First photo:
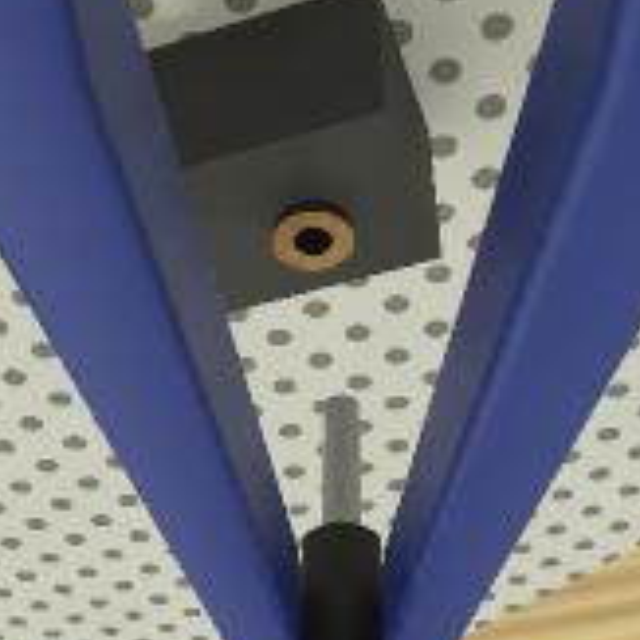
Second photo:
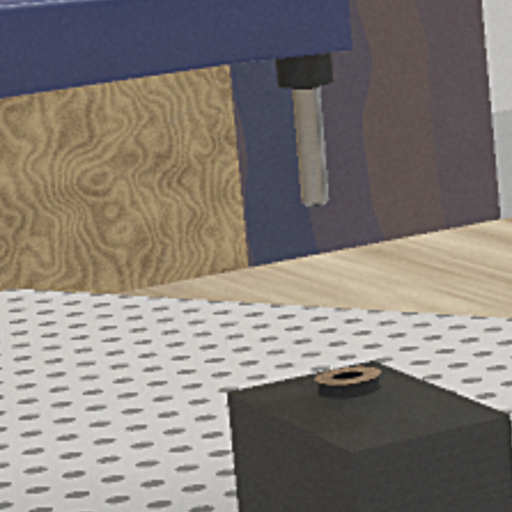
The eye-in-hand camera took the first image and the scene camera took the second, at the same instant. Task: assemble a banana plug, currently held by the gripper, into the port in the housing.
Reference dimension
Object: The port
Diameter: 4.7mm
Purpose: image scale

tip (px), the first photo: (341,401)
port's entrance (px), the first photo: (313,241)
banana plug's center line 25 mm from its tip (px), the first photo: (341,602)
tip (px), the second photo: (315,204)
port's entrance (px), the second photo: (347,375)
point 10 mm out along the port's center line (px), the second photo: (341,308)
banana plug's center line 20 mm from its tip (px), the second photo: (304,69)
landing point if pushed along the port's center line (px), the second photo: (331,374)
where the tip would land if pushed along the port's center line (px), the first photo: (332,227)

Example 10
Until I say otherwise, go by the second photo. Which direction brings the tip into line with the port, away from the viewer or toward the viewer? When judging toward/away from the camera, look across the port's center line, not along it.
toward

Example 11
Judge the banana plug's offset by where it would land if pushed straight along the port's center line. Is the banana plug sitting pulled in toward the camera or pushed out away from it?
Pushed out away from the camera, 2.1 mm.

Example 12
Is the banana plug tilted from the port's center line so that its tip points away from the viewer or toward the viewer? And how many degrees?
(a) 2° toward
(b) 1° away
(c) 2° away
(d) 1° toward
c

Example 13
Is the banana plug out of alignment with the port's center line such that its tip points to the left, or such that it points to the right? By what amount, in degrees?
left, 1°

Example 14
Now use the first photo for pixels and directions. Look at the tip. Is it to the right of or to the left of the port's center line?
right

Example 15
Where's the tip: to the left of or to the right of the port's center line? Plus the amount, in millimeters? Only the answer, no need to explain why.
right, 2.3 mm
